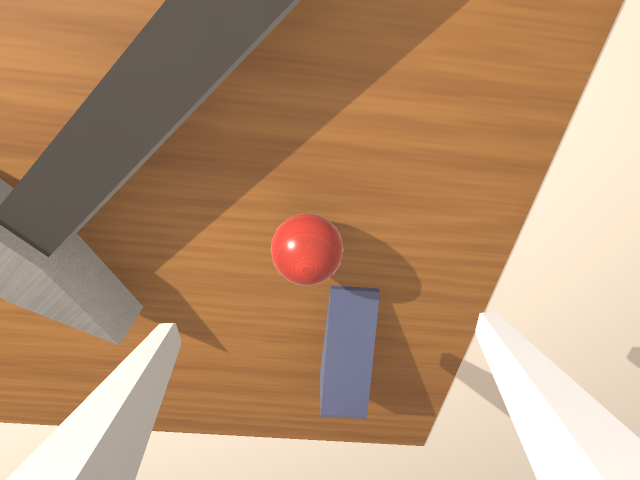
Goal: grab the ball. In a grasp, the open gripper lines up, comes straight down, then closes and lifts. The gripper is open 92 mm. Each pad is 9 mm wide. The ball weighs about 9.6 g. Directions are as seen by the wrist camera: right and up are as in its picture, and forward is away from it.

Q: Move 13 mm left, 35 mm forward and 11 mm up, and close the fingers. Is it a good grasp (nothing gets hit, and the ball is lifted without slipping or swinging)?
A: No.
